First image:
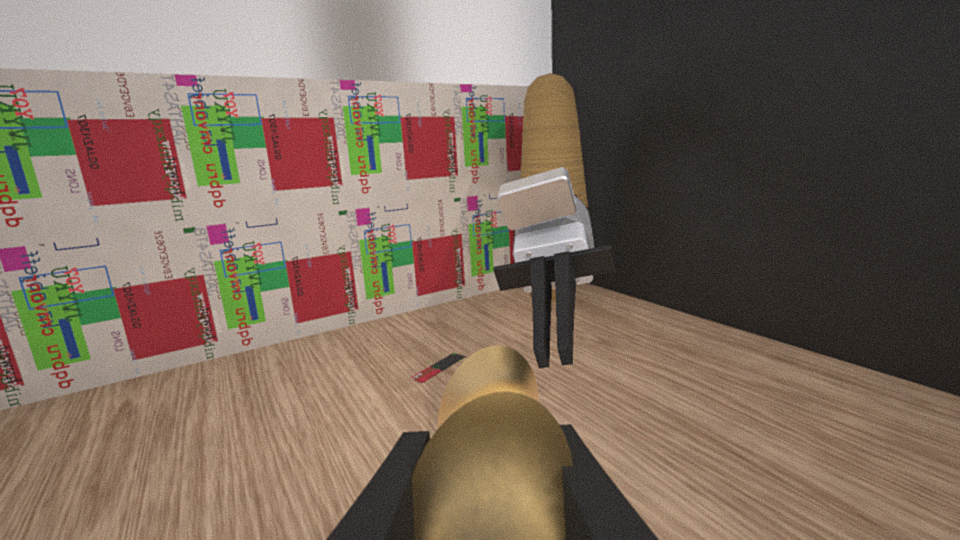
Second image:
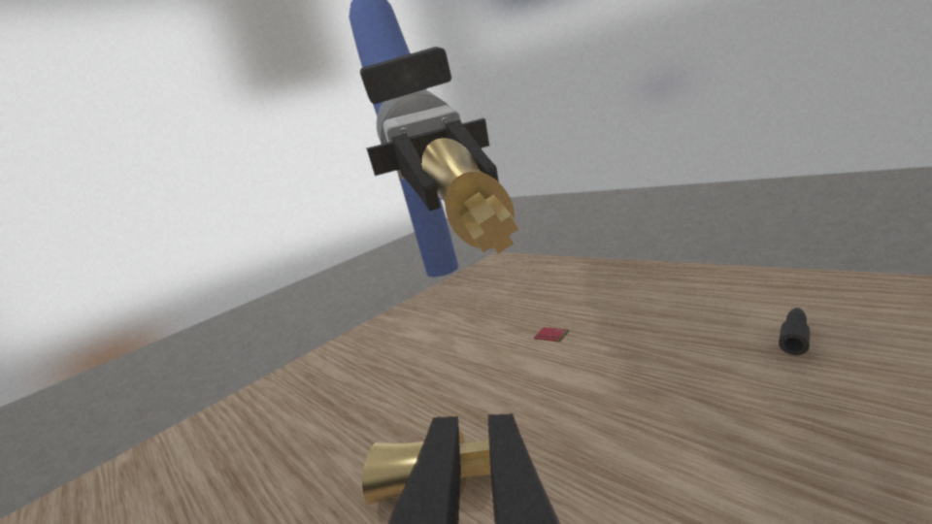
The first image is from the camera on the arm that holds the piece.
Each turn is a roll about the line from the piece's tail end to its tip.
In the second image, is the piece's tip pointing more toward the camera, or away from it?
toward
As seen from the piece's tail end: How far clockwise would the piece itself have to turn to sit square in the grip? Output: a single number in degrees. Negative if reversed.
-20
